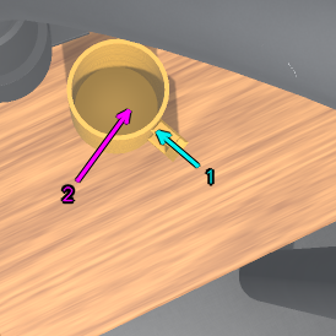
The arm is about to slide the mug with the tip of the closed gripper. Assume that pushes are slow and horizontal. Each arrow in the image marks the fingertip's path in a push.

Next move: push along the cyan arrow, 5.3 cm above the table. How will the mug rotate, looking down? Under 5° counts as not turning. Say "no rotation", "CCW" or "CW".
no rotation
